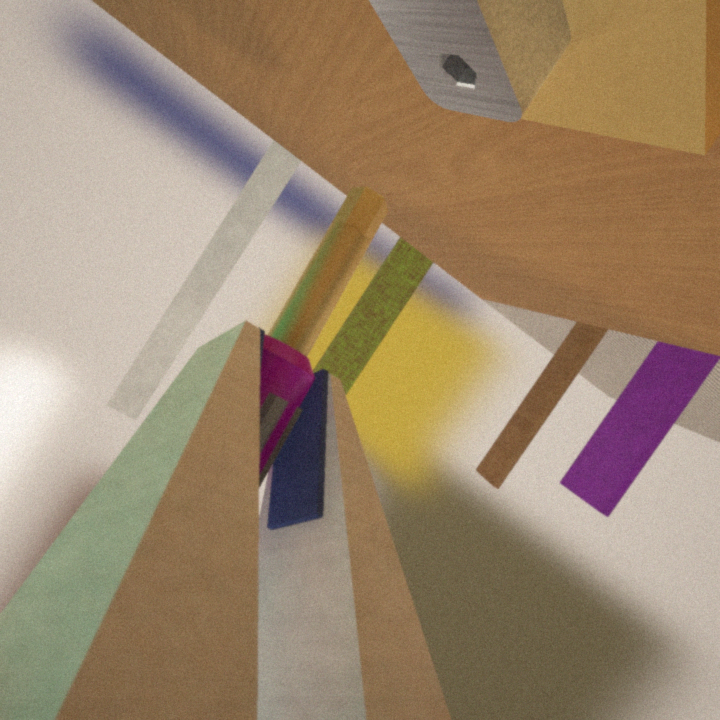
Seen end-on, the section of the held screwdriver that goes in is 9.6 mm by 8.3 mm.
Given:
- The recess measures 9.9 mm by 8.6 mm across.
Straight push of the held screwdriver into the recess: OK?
No. Swing the held screwdriver's back end 3 degrees left and 11 degrees farther from the camera, pivoting on its tip. Roll it 11 degrees clockwise, as seen from its back end. Move the held screwdriver 0.7 mm right. Then push it straight in.
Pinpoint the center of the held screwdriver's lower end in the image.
(371, 197)
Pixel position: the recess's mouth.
(457, 71)
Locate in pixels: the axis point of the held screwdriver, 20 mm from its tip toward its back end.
(328, 273)
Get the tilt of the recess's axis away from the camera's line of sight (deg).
63
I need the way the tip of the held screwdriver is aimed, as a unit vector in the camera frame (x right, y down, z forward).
[0.47, -0.87, 0.13]
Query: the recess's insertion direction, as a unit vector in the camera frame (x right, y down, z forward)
[0.55, -0.83, -0.05]
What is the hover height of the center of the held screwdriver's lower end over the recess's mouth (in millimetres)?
33.1
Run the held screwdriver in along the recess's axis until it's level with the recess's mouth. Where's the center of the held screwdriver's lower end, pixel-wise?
(454, 69)
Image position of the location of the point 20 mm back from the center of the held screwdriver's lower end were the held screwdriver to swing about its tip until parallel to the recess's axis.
(322, 272)
